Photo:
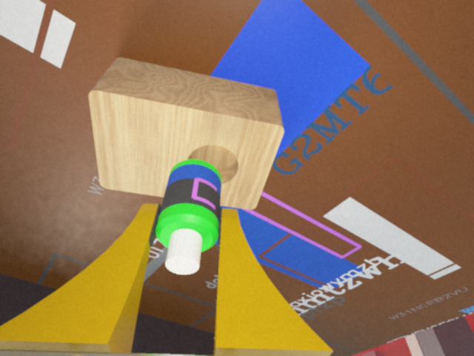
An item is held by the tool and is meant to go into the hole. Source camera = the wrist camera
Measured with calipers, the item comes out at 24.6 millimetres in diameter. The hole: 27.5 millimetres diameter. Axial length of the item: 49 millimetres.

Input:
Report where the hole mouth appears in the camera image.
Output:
(212, 166)
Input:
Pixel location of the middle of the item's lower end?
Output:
(196, 176)
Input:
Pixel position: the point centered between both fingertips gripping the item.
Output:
(190, 208)
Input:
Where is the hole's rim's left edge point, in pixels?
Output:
(187, 162)
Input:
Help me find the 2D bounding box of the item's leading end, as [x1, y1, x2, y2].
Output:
[174, 160, 217, 192]
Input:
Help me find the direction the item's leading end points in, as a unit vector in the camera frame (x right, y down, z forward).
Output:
[0.00, -0.68, 0.73]
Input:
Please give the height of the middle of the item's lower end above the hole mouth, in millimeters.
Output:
15.8 mm
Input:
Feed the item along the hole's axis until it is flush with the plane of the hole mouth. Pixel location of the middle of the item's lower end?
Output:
(199, 156)
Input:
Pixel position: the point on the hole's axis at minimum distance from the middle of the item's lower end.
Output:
(210, 186)
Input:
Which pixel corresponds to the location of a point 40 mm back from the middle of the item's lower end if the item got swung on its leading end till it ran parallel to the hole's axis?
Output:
(185, 246)
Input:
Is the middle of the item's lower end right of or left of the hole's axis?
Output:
Left
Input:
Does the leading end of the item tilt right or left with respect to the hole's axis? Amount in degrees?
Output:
0 degrees
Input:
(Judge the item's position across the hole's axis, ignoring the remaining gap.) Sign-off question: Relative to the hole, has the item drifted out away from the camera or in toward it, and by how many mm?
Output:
In toward the camera, 5.1 mm
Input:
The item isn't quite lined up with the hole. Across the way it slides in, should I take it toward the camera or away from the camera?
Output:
away
